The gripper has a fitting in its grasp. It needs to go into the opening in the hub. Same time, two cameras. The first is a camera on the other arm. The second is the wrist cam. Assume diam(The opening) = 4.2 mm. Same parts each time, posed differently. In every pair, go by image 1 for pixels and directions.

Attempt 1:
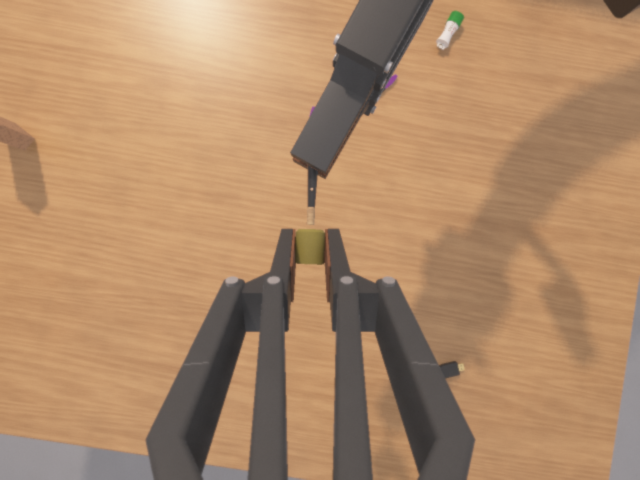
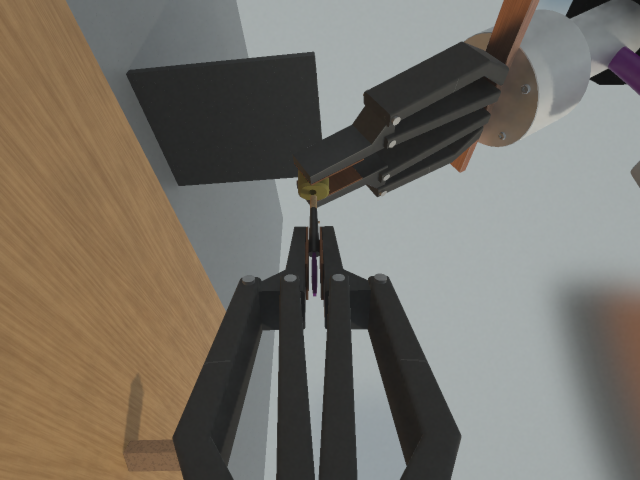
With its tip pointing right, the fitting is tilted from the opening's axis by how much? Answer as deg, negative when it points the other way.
0
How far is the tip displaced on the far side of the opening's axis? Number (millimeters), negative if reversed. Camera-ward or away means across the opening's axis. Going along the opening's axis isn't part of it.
-0.4
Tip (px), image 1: (310, 224)

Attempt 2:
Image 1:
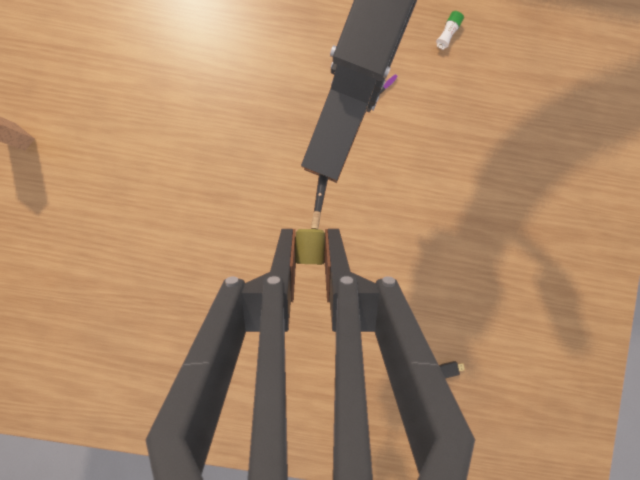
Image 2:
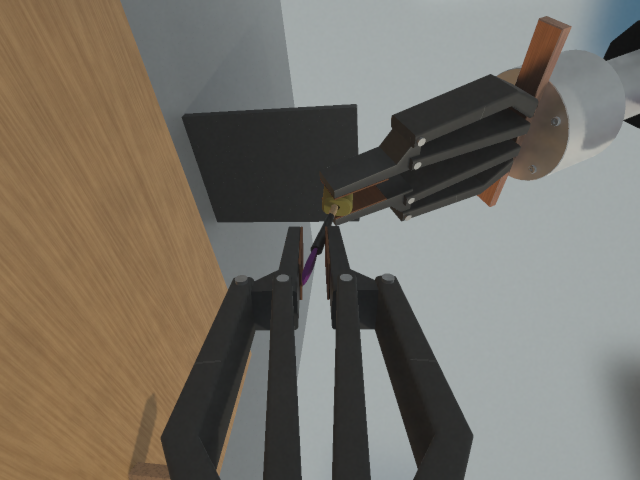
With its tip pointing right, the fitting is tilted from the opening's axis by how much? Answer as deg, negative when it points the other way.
-7
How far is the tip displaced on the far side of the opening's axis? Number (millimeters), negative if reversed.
0.4
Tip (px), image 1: (314, 228)

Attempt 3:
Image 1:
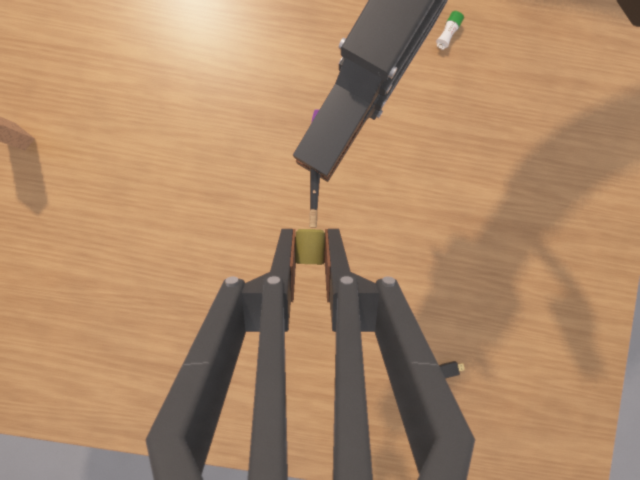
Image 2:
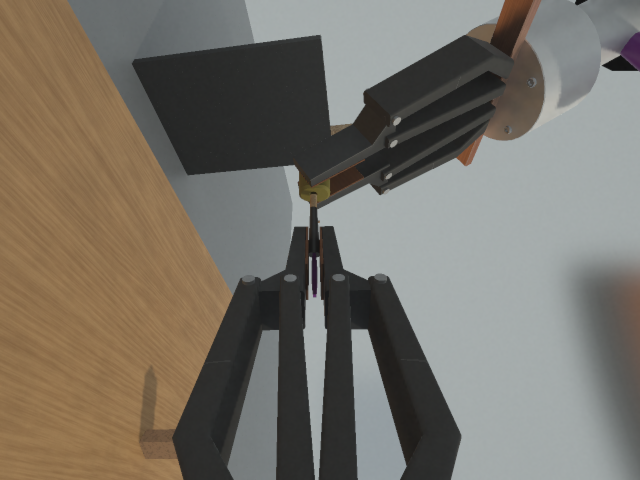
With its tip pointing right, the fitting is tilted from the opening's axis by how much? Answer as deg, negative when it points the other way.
0
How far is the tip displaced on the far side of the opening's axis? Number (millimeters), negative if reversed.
0.0
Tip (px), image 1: (313, 227)
